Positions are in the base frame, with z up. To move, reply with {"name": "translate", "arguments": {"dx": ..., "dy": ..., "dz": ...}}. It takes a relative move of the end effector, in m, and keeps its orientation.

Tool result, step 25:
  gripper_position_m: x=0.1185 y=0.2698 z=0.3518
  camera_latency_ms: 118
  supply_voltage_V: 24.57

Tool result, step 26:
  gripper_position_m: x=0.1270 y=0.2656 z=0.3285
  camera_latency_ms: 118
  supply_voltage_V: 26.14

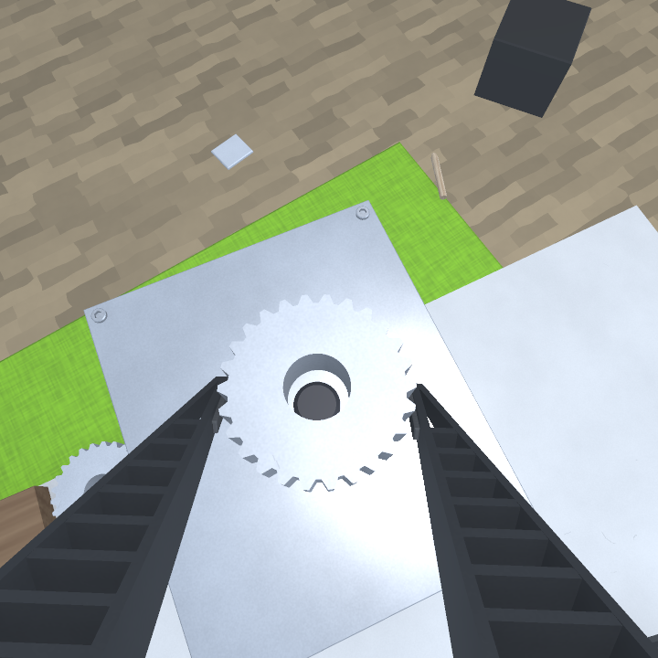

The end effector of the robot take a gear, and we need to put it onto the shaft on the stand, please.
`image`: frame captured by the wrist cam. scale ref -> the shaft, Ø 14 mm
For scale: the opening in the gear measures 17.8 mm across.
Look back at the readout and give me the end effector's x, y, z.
x=0.1270 y=0.2656 z=0.3285
